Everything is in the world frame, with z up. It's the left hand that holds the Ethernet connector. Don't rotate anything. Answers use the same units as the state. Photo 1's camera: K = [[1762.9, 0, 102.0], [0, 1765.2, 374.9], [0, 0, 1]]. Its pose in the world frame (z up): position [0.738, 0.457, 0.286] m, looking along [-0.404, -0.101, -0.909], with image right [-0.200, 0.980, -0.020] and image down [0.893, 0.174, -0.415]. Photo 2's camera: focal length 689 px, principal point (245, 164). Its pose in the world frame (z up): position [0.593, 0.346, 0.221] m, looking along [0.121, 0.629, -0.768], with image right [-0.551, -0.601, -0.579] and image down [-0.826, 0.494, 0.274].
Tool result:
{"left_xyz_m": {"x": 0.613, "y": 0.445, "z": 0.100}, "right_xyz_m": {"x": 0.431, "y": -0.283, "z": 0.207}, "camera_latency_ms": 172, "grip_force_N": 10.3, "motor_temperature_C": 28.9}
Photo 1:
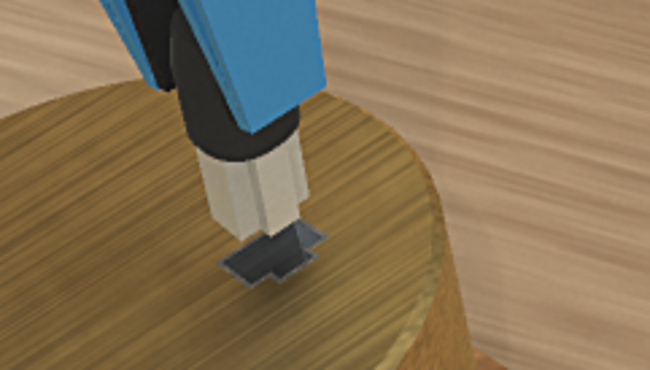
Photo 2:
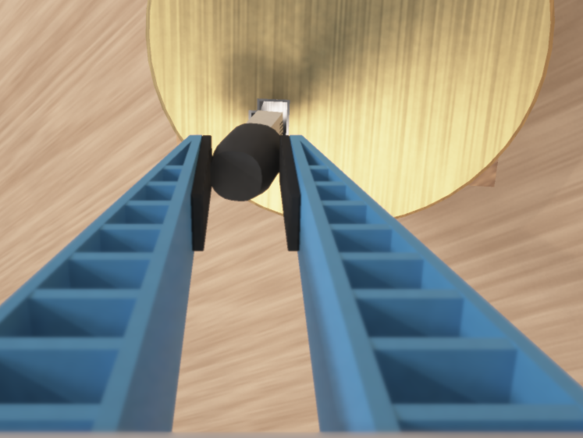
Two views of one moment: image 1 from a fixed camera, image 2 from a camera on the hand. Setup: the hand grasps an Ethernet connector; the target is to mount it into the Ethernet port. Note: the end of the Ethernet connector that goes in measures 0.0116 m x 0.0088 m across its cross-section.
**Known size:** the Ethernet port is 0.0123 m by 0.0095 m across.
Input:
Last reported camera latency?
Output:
172 ms
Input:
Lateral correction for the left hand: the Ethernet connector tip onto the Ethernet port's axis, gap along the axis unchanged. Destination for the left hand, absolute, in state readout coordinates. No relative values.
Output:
{"x": 0.613, "y": 0.445, "z": 0.100}
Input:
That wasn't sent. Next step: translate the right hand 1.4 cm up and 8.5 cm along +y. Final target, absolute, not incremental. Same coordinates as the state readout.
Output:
{"x": 0.431, "y": -0.198, "z": 0.221}
